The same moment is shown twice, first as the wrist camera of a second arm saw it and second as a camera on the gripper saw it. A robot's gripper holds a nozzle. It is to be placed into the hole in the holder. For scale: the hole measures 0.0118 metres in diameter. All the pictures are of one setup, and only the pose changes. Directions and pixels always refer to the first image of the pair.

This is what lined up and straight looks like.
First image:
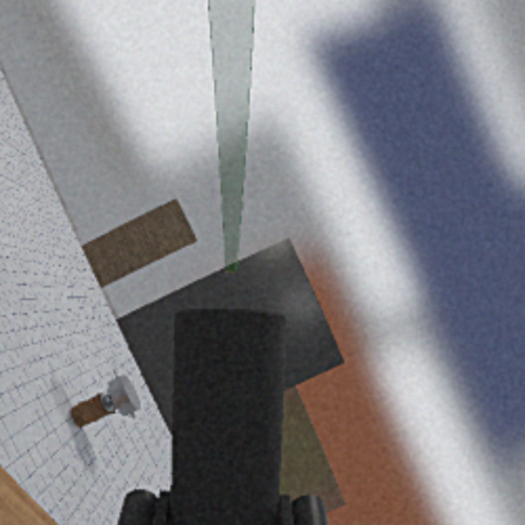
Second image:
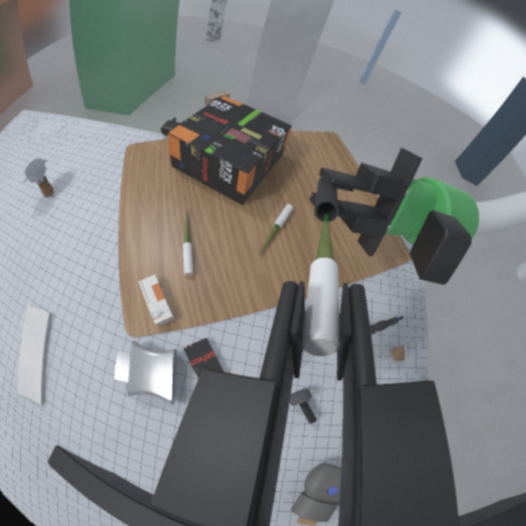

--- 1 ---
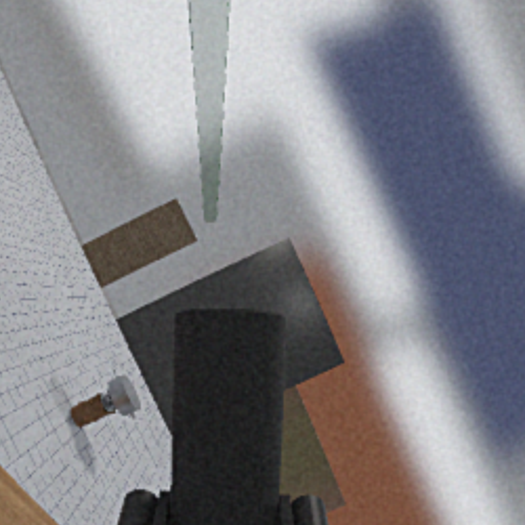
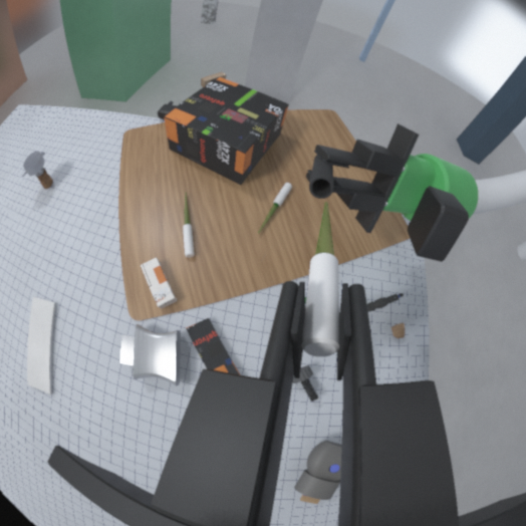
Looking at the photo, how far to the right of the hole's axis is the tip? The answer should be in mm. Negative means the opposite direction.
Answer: -3
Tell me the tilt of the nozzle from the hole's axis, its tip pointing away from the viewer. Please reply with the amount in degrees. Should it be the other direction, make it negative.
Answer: 0
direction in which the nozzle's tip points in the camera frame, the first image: [-0.01, 1.00, 0.03]

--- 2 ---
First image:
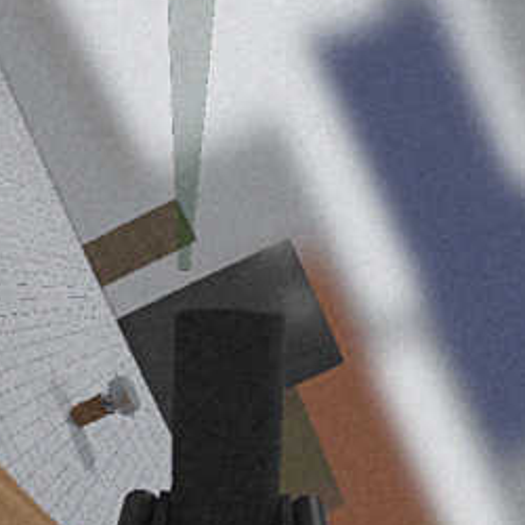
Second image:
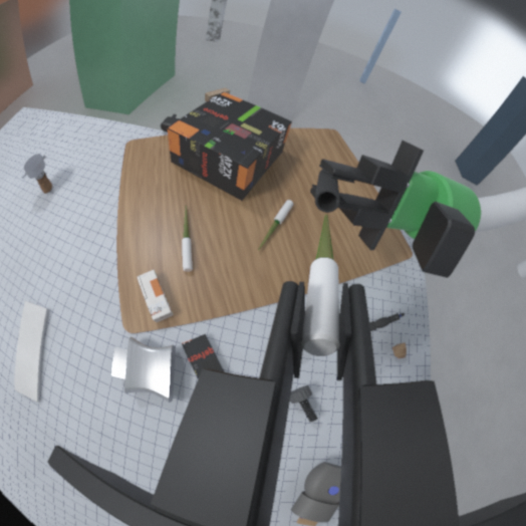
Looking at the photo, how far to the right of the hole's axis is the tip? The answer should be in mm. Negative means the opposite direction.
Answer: -6
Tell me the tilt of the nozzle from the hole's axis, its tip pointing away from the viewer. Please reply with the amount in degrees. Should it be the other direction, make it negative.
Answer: 0
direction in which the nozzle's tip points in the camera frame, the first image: [-0.03, 1.00, 0.02]

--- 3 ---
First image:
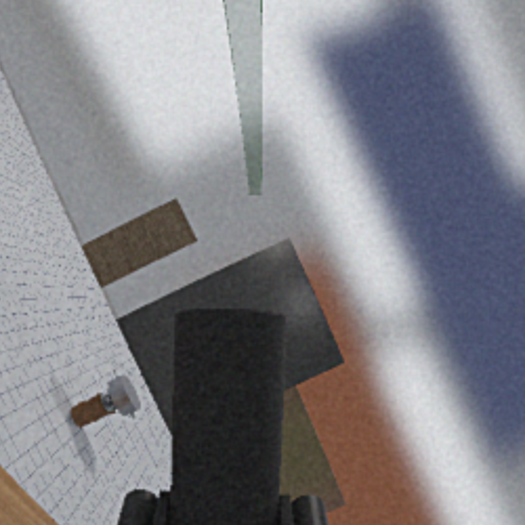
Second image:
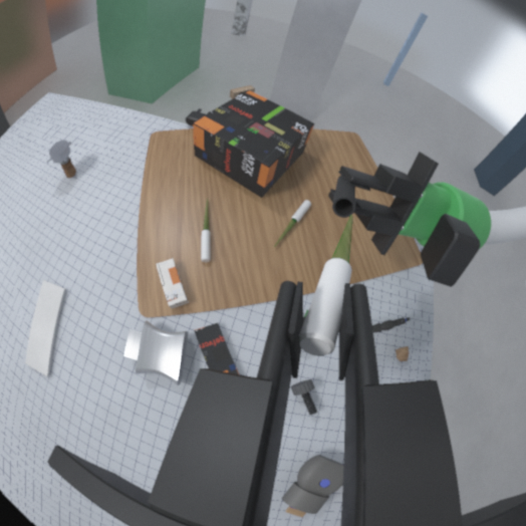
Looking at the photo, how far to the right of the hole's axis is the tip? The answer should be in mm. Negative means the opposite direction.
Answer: 3
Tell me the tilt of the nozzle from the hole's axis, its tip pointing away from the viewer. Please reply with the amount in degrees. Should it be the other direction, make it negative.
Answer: -5
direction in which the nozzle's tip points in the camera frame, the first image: [0.00, 1.00, -0.07]

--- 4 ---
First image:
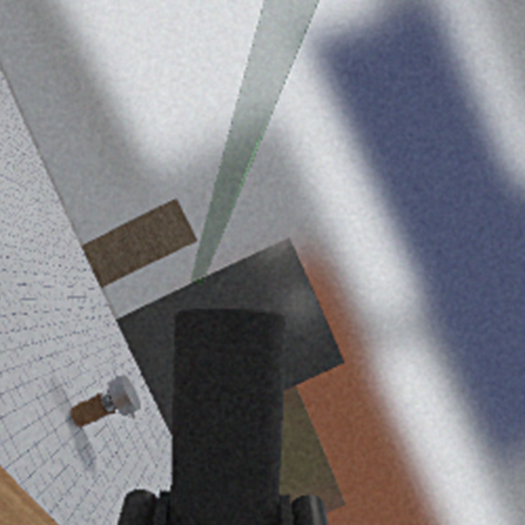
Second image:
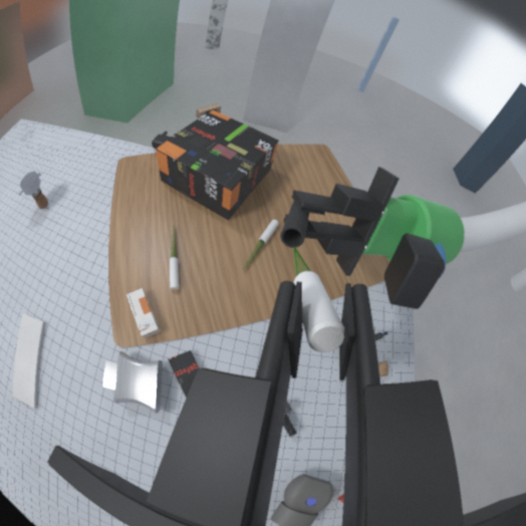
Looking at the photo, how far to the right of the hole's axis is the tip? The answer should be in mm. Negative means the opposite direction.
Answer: -5
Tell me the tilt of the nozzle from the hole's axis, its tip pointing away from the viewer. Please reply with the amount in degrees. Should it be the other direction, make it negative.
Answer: 9
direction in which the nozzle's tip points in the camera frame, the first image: [-0.31, 0.93, 0.18]

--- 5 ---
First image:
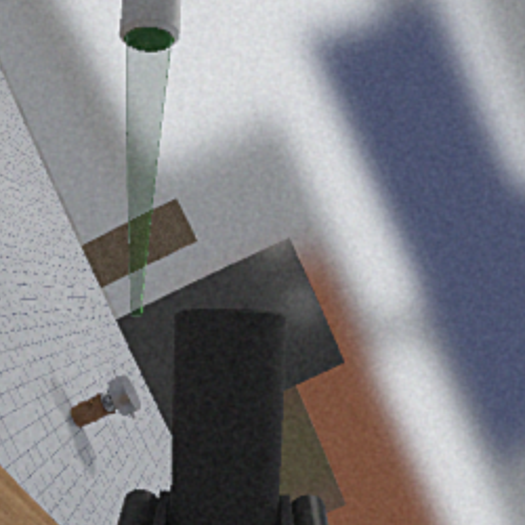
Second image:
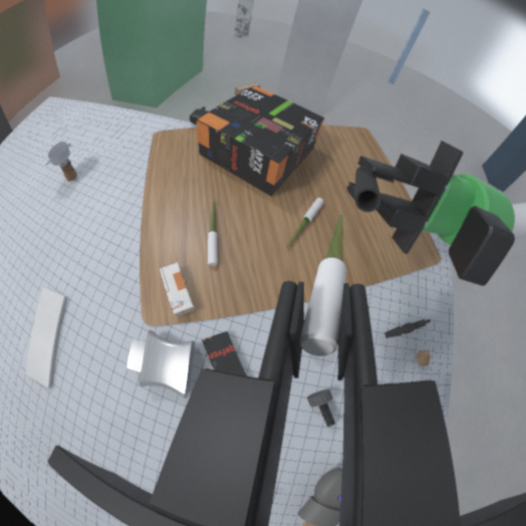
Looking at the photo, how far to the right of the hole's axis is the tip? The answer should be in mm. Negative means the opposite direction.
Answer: -14
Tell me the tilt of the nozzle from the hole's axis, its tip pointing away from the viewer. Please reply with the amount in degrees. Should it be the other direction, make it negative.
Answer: 0
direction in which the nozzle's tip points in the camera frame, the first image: [-0.03, 1.00, 0.02]
